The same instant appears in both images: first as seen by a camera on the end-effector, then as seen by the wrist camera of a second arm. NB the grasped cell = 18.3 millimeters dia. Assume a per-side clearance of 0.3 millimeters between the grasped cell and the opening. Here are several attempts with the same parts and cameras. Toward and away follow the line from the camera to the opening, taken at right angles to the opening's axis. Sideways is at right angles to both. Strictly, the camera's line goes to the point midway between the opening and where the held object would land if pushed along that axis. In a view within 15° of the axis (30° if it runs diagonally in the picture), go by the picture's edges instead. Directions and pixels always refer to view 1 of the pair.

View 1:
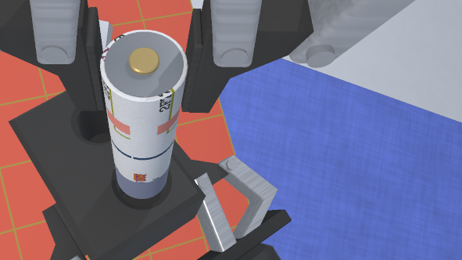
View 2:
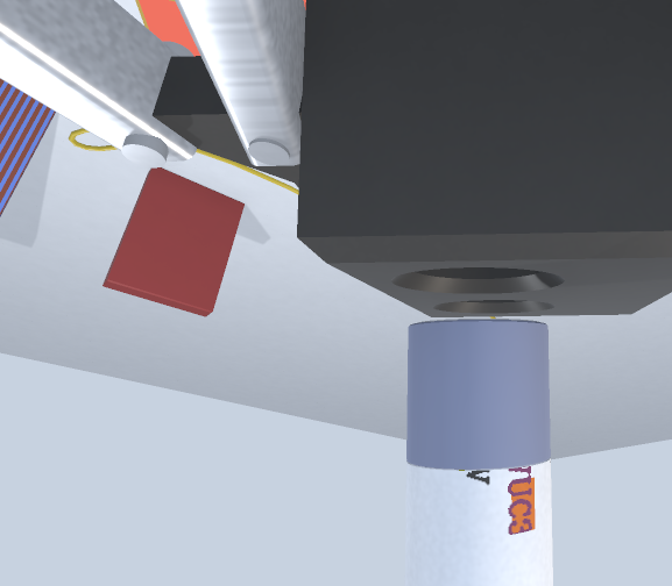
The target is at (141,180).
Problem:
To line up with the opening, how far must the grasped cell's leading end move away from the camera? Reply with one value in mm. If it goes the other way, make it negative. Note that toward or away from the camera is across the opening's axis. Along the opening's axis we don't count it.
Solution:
0
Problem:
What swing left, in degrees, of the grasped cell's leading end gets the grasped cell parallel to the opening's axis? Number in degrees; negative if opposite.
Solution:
0

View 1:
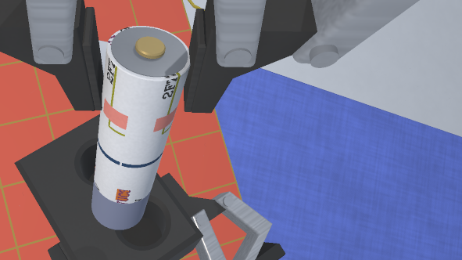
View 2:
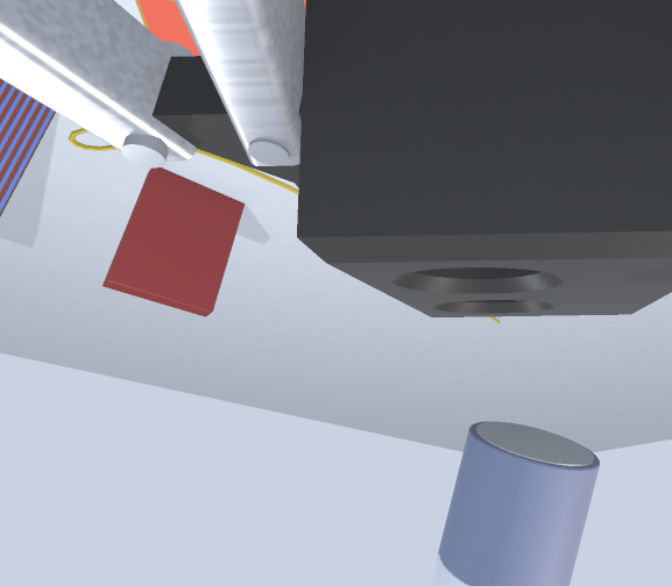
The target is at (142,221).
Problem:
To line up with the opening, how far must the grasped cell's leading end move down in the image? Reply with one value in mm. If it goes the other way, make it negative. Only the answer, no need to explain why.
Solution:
0
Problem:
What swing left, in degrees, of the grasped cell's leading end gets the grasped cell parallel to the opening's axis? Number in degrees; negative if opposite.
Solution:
-8

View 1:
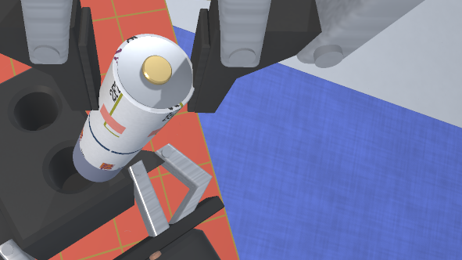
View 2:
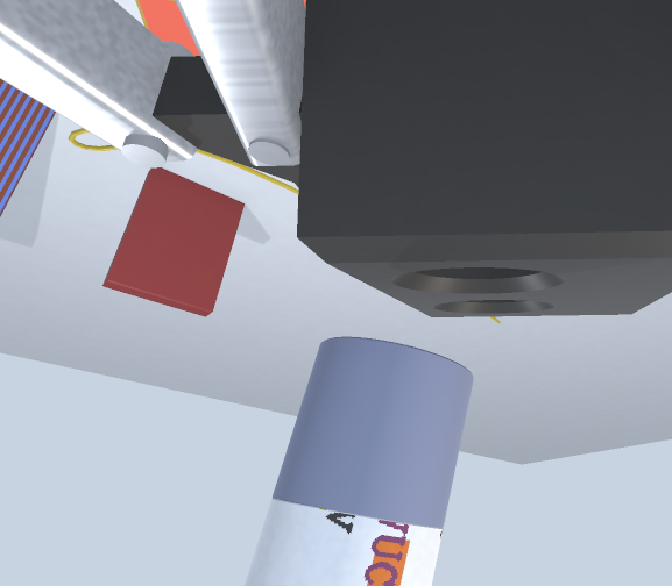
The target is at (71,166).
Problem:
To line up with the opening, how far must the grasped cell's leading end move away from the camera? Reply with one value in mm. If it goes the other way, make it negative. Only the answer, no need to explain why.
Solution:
5
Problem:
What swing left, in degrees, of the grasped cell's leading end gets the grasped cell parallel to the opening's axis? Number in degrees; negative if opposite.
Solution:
-13

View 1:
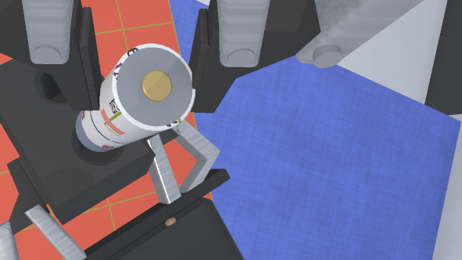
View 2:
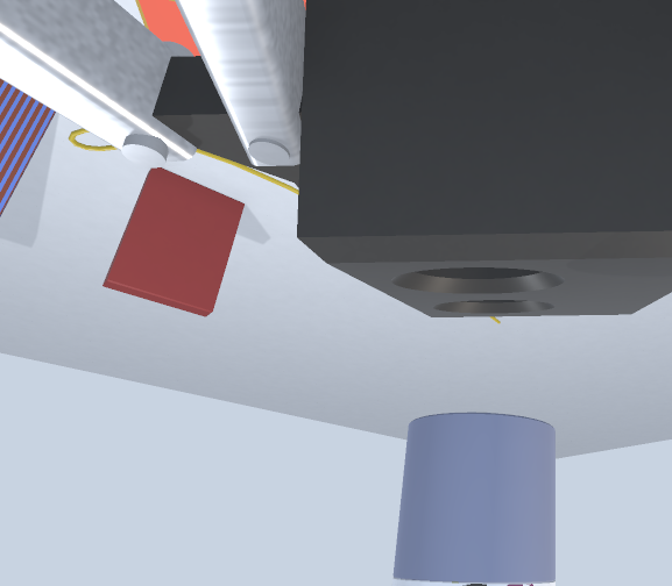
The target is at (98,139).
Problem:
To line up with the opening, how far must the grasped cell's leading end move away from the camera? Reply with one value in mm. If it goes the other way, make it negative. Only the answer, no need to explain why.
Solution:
2
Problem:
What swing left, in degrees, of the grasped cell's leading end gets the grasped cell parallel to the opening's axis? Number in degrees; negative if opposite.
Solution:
-10
